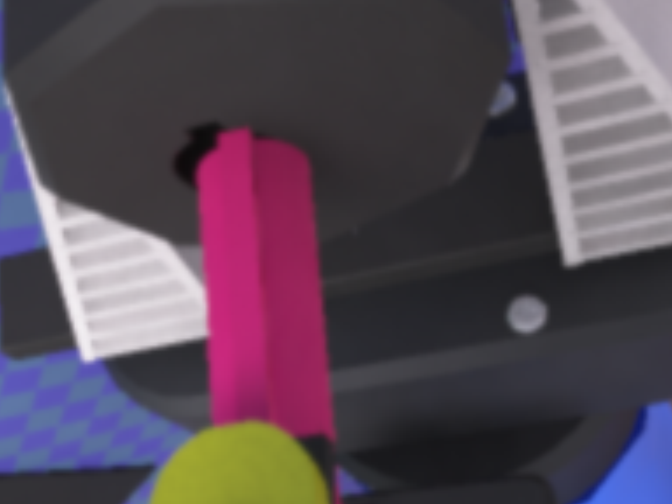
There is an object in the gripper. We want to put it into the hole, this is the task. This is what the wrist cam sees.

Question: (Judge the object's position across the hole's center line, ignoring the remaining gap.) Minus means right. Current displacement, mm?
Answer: -2 mm
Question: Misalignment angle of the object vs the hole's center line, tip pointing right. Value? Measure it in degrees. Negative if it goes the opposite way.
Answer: 0
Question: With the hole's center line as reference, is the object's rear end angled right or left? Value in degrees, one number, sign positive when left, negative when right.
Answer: 0
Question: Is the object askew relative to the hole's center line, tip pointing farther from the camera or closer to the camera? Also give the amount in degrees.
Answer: 2° farther
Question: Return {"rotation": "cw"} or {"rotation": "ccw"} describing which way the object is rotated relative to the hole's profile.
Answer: {"rotation": "cw"}
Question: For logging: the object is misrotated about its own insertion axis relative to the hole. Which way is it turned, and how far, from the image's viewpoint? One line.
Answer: clockwise 6 degrees
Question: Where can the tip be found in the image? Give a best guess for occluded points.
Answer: [253, 168]
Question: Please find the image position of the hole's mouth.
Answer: [232, 164]
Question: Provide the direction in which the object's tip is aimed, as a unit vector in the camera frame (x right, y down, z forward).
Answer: [-0.07, -0.96, 0.28]
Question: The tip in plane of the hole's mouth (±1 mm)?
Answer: yes
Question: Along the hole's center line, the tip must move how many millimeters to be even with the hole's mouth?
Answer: 0 mm
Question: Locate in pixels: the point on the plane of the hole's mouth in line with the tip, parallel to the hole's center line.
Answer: [253, 165]
